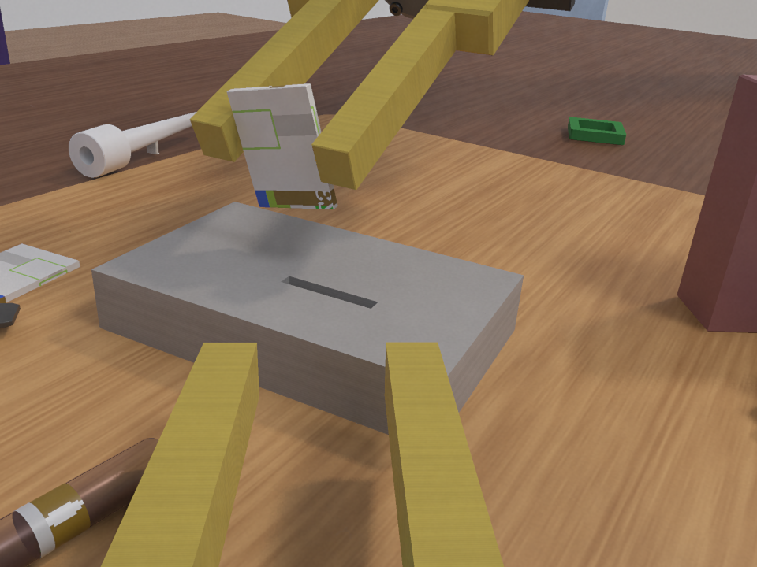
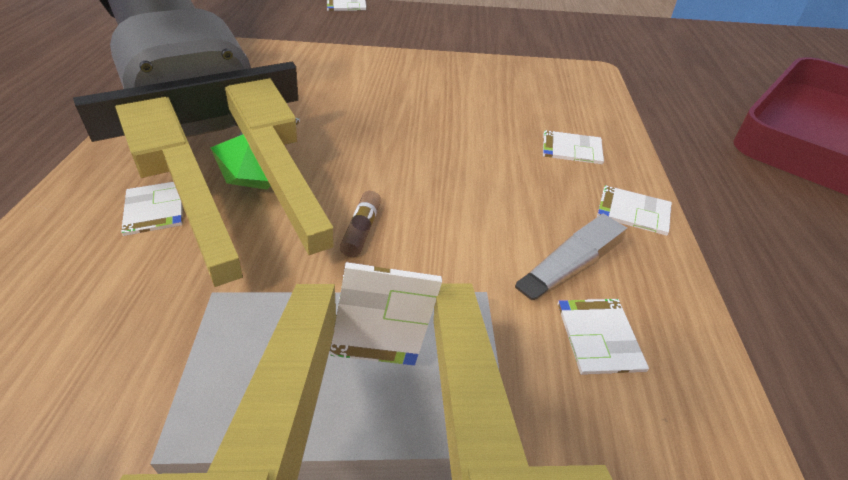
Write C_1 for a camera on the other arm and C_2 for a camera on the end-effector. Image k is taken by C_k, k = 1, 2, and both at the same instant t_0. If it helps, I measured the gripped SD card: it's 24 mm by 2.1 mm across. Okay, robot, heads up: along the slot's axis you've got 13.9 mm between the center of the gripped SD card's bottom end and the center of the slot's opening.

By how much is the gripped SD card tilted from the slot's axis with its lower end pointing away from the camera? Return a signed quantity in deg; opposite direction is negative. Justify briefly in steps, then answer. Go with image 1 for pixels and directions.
If it were straight, the gripped SD card would be seen about 69° from end-on
It's seen about 69° from end-on
Its top leans 69 - 69 = 0°
So: 0
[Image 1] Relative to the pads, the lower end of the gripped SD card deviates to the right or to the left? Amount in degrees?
11° right
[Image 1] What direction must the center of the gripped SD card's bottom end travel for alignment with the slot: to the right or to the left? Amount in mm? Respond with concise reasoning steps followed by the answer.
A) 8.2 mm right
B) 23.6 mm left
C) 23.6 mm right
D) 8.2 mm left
Lower end at (297, 206), slot at (328, 291)
Gap along the axis ≈ 13.9 mm
Pushed straight in, it lands at (297, 254)
Its miss has a component of 31.5 px to the left
Scale that way ≈ 3.83 px/mm
Offset = 31.5 / 3.83 = 8.2 mm
So: A
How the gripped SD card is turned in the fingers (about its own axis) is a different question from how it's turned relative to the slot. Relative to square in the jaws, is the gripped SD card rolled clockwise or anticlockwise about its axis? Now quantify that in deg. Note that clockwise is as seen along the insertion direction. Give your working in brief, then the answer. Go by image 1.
Across its lower end, its midline runs from (261, 205) to (336, 208)
Square in the fingers, that would run from (261, 205) to (335, 208)
So it's rolled about 1° anticlockwise
So: 1° anticlockwise
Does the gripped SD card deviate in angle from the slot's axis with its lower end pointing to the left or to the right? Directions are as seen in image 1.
right
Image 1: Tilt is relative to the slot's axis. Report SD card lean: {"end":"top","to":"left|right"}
{"end":"top","to":"left"}
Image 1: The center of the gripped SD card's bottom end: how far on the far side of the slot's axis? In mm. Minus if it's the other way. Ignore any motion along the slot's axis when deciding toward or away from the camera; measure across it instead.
21.6
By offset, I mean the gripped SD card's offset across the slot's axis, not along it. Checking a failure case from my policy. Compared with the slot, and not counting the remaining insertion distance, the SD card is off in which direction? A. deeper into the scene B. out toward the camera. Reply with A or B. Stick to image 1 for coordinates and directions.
A
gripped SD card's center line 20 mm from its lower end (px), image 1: (279, 134)
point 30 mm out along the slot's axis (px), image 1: (331, 176)
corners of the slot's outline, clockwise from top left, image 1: (280, 281), (289, 275), (378, 302), (370, 308)
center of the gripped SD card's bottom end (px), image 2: (372, 358)
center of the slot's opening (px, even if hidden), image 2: (318, 345)
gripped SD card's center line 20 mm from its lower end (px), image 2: (385, 306)
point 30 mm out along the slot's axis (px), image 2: (306, 282)
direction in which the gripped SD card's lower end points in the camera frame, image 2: [-0.23, 0.79, 0.56]
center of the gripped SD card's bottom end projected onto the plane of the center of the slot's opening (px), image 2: (374, 384)
